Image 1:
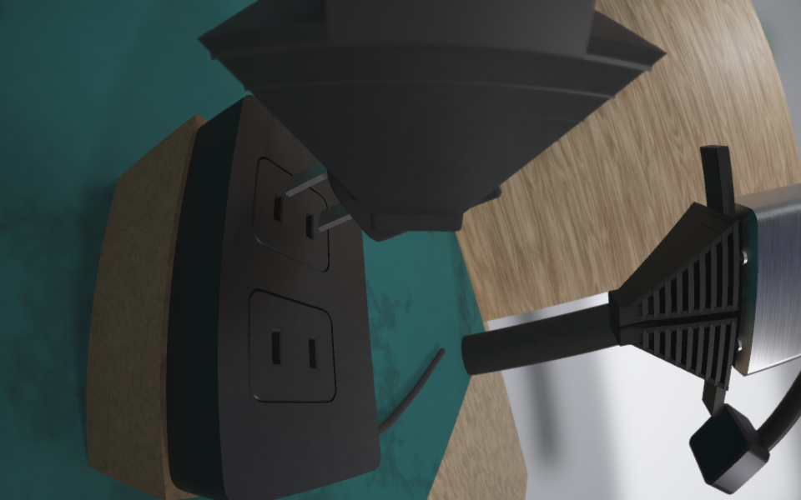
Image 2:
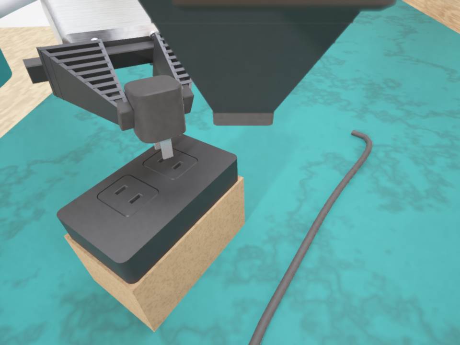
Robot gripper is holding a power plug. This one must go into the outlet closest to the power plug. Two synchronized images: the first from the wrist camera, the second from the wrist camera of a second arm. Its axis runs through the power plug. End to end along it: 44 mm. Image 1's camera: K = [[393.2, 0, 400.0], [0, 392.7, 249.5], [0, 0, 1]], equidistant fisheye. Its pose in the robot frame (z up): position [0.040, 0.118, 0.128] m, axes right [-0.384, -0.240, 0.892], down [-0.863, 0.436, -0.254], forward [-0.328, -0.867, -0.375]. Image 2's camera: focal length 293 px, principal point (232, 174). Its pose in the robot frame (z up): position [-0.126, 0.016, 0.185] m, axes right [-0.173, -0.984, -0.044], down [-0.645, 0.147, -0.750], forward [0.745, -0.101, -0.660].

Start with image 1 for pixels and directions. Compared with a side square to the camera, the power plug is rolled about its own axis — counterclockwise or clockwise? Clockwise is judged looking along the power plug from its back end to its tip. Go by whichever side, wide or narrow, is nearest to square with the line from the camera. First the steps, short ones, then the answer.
Across its tip, its midline runs from (286, 185) to (321, 223)
Square to the camera, that would run from (292, 178) to (317, 231)
So it's rolled about 30° counterclockwise
=> counterclockwise
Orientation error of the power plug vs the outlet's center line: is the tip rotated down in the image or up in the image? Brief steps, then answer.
Tip at (304, 205)
10 mm back along its center line: (338, 189)
If it were straight, that would be at (338, 191)
The difference has a component of 2.6 px up in the image
At about 4.28 px/mm, that's 2.6 / 4.28 = 0.6 mm
Its back end leans asin(0.6 / 10) = 3° that way, so its tip points down in the image
=> down
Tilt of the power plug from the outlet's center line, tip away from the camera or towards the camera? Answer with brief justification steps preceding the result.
If it were straight, the power plug would be seen about 57° from end-on
It's seen about 60° from end-on
Its back end leans 60 - 57 = 3° away from the camera, so its tip points towards the camera
=> towards
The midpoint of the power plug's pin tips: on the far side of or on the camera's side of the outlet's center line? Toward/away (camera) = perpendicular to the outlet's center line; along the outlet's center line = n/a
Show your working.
Image 1: tip at (304, 205), outlet at (295, 216)
Image 2: tip at (164, 153), outlet at (170, 161)
Let g be the gap along the axis, d the offset away from image 1's camera, and s the offset downward in image 1
s ≈ -1.7 mm
In image 1 it looks 3.2 mm out along the axis: 0.82 g + 0.57 d + 0.01 s = 3.2
In image 2 it looks -2.4 mm across the axis (right is positive): 0.96 d - 0.28 s = -2.4
Solving: g = 6.0 mm, d = -3.0 mm
=> camera's side
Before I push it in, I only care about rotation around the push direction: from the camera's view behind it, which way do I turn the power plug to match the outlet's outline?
Counterclockwise
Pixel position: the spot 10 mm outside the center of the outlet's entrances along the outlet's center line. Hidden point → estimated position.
(326, 204)
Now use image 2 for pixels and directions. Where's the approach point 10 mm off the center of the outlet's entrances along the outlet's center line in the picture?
(167, 149)
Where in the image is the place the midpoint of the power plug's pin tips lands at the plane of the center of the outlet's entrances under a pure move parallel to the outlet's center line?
(165, 160)
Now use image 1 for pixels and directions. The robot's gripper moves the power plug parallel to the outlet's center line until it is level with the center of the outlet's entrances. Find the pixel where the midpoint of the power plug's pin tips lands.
(286, 212)
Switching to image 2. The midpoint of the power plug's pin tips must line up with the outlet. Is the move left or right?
right
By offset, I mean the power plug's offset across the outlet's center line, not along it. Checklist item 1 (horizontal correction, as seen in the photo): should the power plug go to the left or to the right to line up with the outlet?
Right
